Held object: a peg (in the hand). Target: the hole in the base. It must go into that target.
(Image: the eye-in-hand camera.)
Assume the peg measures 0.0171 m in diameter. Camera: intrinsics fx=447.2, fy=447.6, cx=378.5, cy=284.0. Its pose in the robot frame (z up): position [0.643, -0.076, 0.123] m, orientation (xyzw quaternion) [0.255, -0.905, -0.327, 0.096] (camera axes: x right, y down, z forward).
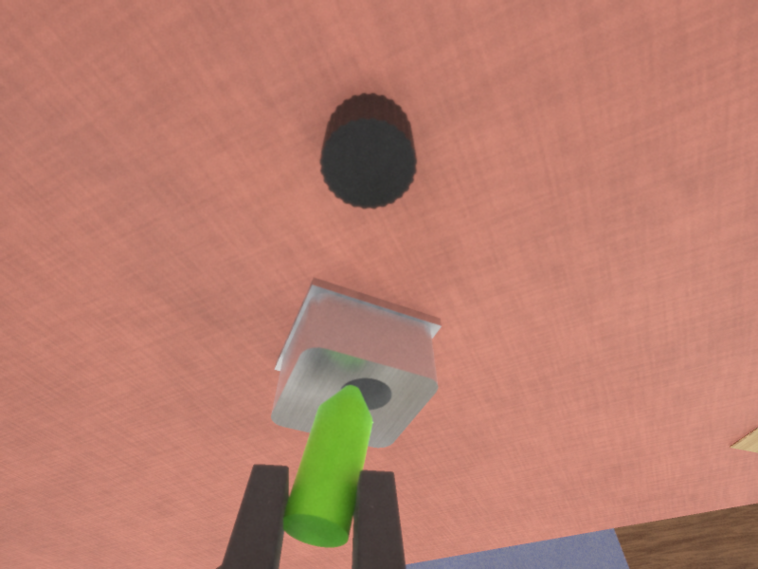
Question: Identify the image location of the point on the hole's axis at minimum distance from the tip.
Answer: (365, 406)
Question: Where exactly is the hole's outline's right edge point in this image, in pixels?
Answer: (391, 395)
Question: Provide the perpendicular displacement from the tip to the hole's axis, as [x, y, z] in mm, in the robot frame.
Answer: [-8.1, 5.3, 0.0]
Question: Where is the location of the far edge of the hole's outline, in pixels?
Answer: (364, 410)
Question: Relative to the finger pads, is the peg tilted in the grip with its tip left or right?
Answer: Right
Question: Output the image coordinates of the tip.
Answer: (352, 390)
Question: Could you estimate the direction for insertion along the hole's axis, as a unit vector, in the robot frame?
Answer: [0.00, 0.00, -1.00]
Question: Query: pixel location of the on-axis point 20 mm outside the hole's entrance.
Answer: (364, 448)
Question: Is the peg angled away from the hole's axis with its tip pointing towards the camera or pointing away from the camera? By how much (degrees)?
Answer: 1° away
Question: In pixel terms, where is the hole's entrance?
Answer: (365, 394)
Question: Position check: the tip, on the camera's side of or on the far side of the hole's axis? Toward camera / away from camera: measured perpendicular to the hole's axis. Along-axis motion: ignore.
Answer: Camera's side
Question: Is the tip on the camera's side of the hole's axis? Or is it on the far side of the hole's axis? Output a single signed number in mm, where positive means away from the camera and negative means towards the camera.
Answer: -8.5
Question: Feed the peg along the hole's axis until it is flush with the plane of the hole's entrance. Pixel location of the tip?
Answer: (352, 378)
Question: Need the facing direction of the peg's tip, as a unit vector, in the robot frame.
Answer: [-0.16, -0.06, -0.98]
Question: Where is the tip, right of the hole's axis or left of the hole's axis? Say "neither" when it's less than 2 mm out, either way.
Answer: Left
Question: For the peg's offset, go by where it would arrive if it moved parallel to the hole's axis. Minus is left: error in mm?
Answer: -4.5 mm
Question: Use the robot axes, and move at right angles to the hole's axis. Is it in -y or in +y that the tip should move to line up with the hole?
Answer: +y
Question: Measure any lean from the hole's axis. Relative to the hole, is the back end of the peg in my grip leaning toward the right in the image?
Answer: No
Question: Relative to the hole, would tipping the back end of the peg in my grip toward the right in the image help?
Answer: Yes
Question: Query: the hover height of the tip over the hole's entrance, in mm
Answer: 4.8
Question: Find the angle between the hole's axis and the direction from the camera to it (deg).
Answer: 54
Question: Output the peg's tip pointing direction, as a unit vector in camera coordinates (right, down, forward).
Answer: [0.16, -0.61, 0.78]
